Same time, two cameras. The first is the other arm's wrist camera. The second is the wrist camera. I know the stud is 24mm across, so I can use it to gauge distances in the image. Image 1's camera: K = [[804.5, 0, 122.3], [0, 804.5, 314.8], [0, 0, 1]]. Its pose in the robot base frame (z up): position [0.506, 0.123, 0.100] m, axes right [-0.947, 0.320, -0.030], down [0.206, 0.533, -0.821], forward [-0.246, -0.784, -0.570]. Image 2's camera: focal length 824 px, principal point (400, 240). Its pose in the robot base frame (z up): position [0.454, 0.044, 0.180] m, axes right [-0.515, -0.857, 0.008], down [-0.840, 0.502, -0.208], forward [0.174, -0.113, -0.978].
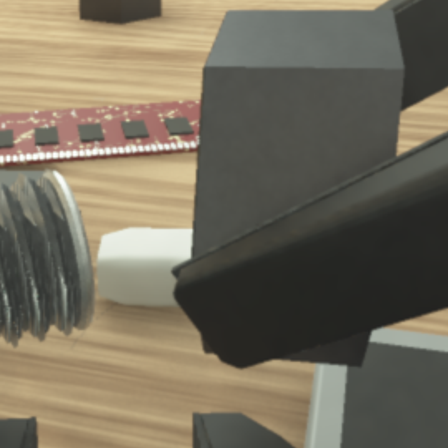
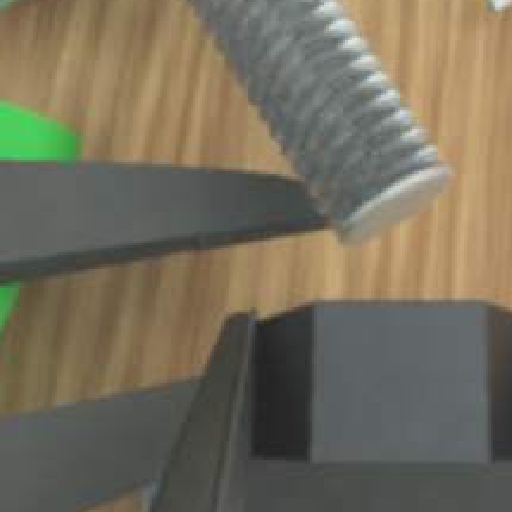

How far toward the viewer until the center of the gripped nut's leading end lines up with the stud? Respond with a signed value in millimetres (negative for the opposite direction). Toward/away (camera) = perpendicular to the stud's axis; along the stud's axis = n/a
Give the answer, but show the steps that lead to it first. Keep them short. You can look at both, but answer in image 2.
Image 2: leading end at (400, 320), stud at (397, 211)
Image 1: leading end at (214, 185), stud at (71, 250)
Let g be the gap along the axis, d the offset away from image 2's camera, and s the offset to the right in image 2
s ≈ -9.1 mm
In image 2 it looks 14.2 mm out along the axis: 0.98 g + 0.2 d + 0.01 s = 14.2
In image 1 it looks -4.6 mm across the axis (down is positive): 0.8 d - 0.6 s = -4.6
Solving: g = 17.1 mm, d = -12.6 mm
Answer: -12.6
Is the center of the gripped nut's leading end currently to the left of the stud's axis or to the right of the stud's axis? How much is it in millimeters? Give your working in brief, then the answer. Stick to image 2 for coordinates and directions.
Leading end at (400, 320), stud at (397, 211)
Gap along the axis ≈ 17.1 mm
Pushed straight on, it lands at (342, 227)
Its miss has a component of 55.6 px to the left
Scale that way ≈ 6.09 px/mm
Offset = 55.6 / 6.09 = 9.1 mm
Answer: 9.1 mm left
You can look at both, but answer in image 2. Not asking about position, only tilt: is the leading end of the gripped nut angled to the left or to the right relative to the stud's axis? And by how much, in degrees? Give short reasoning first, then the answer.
Leading end at (400, 320)
20 mm back along its center line: (400, 455)
If it were straight, that would be at (471, 434)
The difference has a component of 70.8 px to the left
At about 6.76 px/mm, that's 70.8 / 6.76 = 10.5 mm
Its tail end leans asin(10.5 / 20) = 32° that way, so its leading end points to the right
Answer: 32° right
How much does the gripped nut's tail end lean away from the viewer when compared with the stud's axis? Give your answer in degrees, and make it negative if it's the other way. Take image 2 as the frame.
-5
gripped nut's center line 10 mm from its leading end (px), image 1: (292, 188)
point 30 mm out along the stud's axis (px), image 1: (259, 212)
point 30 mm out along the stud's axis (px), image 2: (493, 361)
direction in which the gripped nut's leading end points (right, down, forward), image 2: [0.00, -0.97, 0.23]
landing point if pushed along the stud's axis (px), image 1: (89, 209)
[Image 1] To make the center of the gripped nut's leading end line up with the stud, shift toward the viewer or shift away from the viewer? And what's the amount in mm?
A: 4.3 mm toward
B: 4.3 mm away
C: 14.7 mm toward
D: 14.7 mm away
D
